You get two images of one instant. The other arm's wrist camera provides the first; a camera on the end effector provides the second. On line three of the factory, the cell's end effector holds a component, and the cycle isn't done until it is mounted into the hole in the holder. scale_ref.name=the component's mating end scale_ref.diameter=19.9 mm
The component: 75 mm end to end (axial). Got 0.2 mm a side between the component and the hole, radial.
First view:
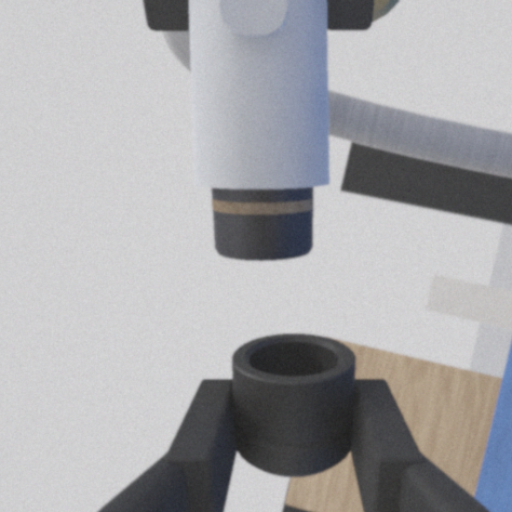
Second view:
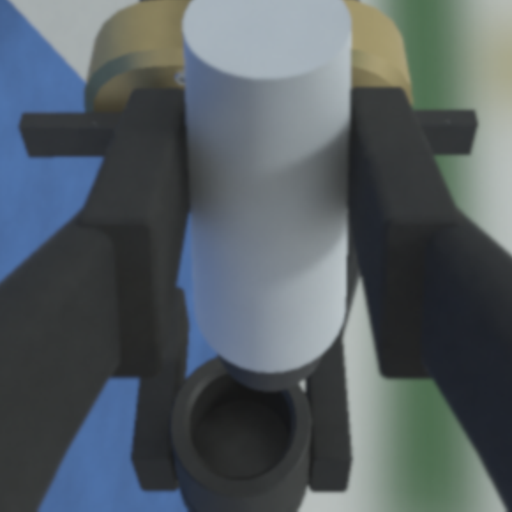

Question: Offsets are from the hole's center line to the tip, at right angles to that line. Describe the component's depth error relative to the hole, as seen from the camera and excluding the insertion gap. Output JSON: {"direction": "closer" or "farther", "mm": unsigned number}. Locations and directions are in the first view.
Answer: {"direction": "closer", "mm": 2.7}

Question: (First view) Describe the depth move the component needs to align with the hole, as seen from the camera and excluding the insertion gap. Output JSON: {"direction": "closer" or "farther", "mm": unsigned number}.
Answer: {"direction": "farther", "mm": 2.7}

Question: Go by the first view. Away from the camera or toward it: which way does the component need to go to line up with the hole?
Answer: away

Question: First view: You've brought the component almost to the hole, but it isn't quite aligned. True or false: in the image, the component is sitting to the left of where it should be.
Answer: True

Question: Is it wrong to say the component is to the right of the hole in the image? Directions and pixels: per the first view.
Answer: Yes

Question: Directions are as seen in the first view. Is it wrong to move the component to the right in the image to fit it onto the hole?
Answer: No
